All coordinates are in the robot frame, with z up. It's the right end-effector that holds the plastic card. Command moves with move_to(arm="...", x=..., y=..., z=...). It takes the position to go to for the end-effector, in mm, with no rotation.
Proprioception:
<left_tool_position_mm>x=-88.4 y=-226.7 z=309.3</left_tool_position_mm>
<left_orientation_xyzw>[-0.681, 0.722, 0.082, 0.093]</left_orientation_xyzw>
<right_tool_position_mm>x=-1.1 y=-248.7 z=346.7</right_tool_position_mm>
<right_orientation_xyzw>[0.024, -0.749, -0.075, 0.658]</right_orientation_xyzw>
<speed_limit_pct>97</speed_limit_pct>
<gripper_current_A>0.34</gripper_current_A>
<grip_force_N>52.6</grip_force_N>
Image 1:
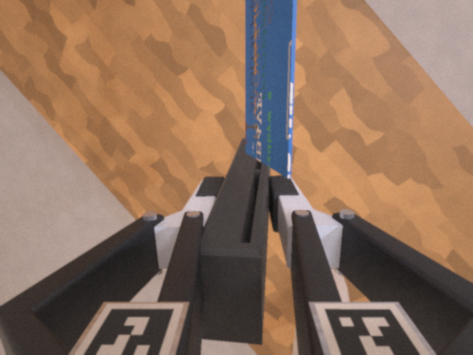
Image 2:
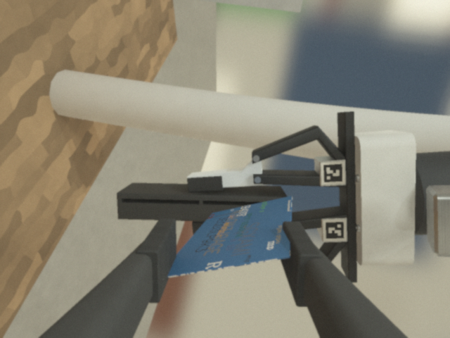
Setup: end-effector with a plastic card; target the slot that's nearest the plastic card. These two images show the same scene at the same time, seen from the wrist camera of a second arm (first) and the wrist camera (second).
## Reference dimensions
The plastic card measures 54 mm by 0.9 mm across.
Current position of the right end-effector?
x=-1.1 y=-248.7 z=346.7

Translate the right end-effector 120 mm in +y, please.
move_to(arm="right", x=-1.1, y=-128.7, z=346.7)
